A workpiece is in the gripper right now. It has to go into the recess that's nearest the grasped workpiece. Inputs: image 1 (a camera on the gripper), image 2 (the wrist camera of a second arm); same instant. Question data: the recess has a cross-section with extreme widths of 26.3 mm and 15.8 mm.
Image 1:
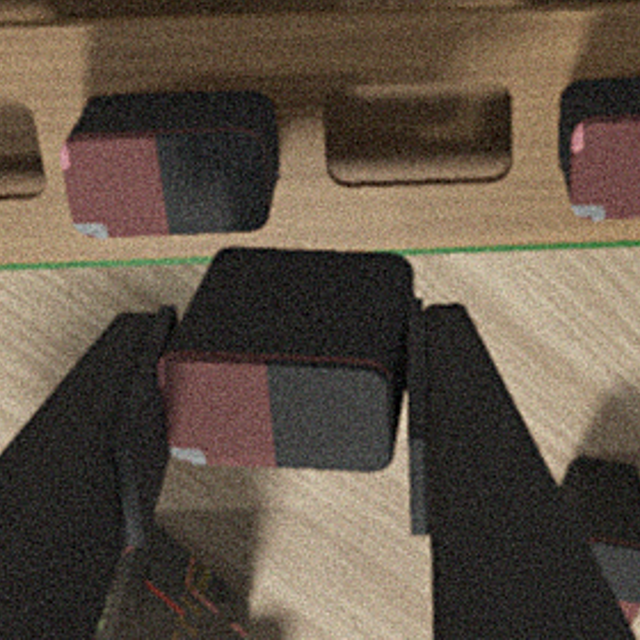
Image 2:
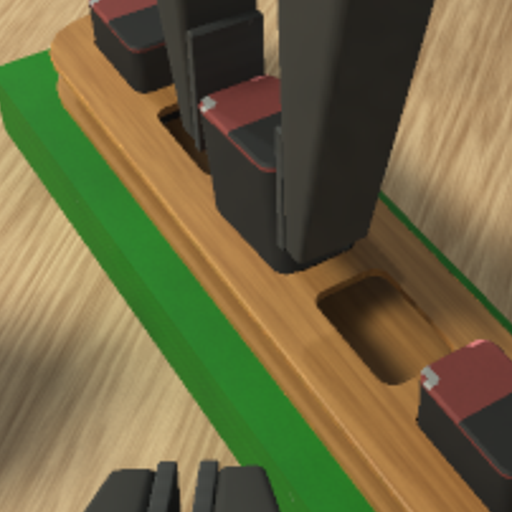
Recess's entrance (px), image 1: (418, 136)
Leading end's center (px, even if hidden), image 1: (315, 297)
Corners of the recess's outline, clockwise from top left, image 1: (319, 87), (513, 81), (513, 182), (327, 189)
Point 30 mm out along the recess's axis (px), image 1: (421, 255)
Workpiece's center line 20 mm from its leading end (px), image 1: (279, 403)
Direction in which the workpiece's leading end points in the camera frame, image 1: [0.08, -0.42, 0.90]
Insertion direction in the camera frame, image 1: [-0.04, -0.42, 0.91]
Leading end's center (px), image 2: (283, 225)
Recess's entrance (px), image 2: (383, 324)
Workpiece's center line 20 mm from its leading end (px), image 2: (270, 129)
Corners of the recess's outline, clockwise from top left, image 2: (308, 297), (379, 263), (461, 352), (387, 391)
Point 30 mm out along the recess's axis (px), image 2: (385, 203)
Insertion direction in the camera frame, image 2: [-0.01, 0.72, 0.69]
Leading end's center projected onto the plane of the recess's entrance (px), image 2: (288, 304)
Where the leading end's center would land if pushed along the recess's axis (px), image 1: (325, 214)
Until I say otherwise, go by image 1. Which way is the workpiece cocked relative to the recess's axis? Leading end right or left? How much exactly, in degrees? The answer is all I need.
Right, 7 deg
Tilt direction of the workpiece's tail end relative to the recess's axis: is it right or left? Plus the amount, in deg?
Left, 7 deg
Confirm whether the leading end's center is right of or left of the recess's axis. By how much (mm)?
Left, 12.4 mm
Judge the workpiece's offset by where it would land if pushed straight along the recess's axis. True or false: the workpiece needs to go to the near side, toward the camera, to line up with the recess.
True
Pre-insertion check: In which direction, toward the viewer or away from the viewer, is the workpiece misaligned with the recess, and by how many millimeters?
Away from the viewer, 13.3 mm
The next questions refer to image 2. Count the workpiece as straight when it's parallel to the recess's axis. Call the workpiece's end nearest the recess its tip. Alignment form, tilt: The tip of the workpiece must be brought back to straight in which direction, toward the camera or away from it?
The tip must be brought back 6° away from the camera.
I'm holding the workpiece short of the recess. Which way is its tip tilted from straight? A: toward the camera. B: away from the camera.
A
